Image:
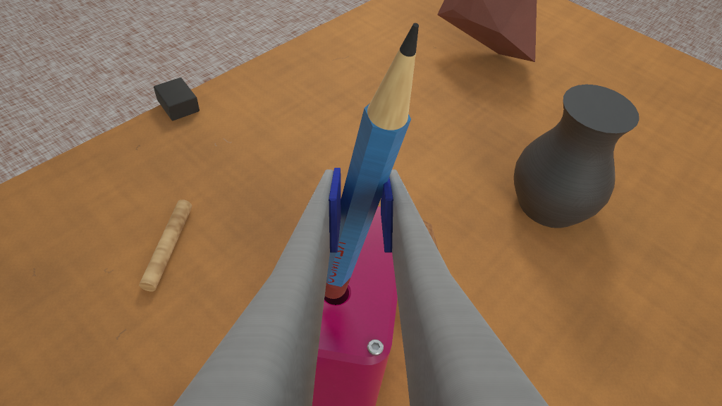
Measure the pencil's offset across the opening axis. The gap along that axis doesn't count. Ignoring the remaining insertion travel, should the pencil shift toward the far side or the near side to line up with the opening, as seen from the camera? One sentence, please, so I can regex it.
It should shift toward the far side.
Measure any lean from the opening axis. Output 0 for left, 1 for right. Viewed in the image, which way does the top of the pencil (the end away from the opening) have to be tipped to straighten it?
0
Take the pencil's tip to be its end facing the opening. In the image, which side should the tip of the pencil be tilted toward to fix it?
Right
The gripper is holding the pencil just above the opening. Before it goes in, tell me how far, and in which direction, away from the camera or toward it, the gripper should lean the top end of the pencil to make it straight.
9.2 degrees, away from the camera
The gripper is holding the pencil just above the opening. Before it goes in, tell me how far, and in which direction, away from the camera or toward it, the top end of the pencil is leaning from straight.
9.2 degrees, toward the camera
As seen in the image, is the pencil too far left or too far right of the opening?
Too far left
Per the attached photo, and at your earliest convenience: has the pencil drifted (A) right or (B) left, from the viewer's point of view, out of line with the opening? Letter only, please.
B
